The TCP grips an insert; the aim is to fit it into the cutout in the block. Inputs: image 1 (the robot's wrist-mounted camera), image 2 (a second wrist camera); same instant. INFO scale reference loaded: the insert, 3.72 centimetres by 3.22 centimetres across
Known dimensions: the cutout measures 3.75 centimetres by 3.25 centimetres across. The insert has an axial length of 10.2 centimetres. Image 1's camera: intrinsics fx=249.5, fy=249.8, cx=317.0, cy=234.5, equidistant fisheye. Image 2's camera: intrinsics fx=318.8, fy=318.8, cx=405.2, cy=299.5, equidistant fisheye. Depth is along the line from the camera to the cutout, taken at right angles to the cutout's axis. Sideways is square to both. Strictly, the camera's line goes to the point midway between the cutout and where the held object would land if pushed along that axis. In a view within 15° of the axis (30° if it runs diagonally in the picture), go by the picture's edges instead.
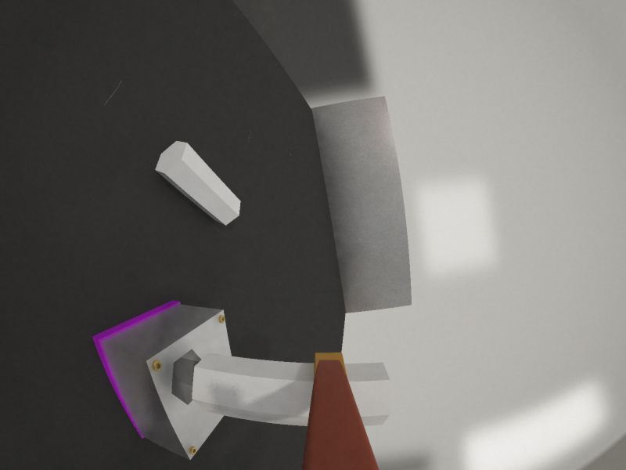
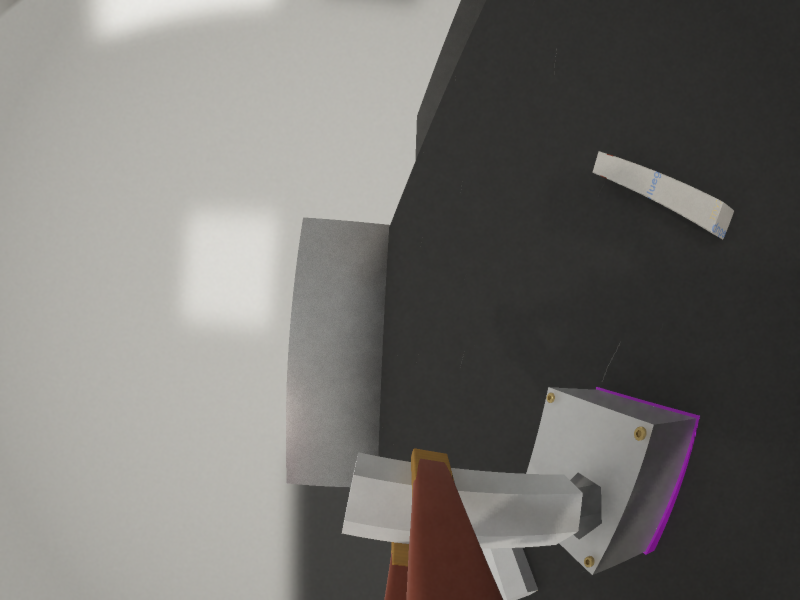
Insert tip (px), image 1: [205, 382]
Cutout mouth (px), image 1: [189, 377]
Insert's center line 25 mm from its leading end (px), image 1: [245, 389]
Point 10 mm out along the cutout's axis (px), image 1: [202, 381]
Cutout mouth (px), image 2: [579, 506]
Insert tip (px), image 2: [560, 510]
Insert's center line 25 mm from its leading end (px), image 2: [517, 511]
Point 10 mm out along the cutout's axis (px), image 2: [565, 509]
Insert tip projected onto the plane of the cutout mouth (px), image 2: [579, 506]
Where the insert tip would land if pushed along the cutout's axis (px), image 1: [189, 377]
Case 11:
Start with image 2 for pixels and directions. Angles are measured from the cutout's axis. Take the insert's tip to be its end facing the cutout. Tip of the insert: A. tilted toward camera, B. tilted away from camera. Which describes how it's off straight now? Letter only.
A
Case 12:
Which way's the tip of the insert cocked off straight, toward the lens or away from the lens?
Toward
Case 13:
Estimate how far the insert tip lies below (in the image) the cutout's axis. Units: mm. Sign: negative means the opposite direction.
0.0
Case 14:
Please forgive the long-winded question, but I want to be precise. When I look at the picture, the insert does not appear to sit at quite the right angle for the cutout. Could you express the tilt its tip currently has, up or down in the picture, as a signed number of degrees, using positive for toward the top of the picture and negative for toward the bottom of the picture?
-7°
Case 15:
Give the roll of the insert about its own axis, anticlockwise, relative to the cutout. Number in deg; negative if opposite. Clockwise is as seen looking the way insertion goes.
-4
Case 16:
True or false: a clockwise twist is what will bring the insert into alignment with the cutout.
False
